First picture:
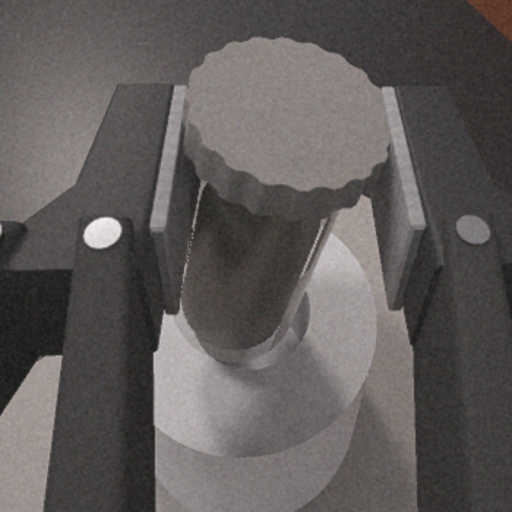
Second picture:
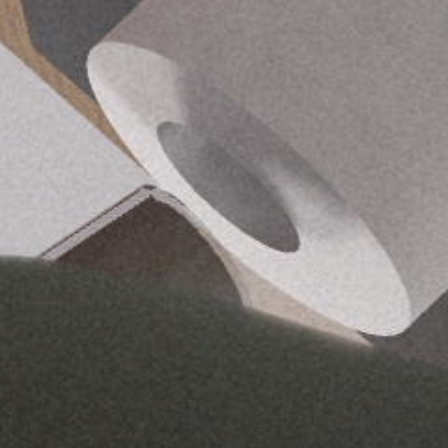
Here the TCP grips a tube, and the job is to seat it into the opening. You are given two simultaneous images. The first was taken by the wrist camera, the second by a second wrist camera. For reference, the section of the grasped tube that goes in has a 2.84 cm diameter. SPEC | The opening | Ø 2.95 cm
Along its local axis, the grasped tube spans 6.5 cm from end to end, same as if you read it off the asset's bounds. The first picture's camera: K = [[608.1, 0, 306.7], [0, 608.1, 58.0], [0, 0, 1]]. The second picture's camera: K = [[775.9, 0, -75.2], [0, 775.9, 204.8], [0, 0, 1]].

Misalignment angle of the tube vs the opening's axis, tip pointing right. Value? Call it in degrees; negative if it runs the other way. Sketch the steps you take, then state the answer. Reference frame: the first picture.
Tip at (233, 301)
50 mm back along its center line: (275, 161)
If it were straight, that would be at (227, 156)
The difference has a component of 48.1 px right
At about 5.57 px/mm, that's 48.1 / 5.57 = 8.6 mm
Its tail end leans asin(8.6 / 50) = 10° that way, so its tip points left
Final answer: -10

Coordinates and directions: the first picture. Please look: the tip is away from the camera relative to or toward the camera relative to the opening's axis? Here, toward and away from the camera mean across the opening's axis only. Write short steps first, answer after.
The first picture: tip at (233, 301), opening at (251, 309)
The second picture: tip at (200, 255), opening at (224, 187)
Let g be the gap along the axis, d the offset away from the first picture's camera, and s the offset to the right in the first picture
s ≈ -4.3 mm
In the first picture it looks 1.8 mm out along the axis: 0.47 g + 0.88 d + 0.02 s = 1.8
In the second picture it looks 10.0 mm out along the axis: 0.96 g + 0.27 d - 0.05 s = 10.0
Solving: g = 11.3 mm, d = -3.9 mm
Final answer: toward

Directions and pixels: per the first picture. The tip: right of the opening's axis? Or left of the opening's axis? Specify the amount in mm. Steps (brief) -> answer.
Tip at (233, 301), opening at (251, 309)
Gap along the axis ≈ 11.3 mm
Pushed straight in, it lands at (234, 325)
Its miss has a component of 17.6 px left
Scale that way ≈ 4.09 px/mm
Offset = 17.6 / 4.09 = 4.3 mm
Final answer: left, 4.3 mm
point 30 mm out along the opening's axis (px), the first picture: (251, 238)
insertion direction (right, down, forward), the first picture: [-0.06, 0.77, 0.63]
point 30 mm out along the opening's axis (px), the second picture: (90, 314)
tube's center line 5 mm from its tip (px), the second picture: (174, 272)
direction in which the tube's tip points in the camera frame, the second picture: [0.83, -0.55, 0.01]
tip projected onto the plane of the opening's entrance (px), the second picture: (252, 205)

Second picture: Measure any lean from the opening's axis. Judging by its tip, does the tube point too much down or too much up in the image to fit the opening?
down
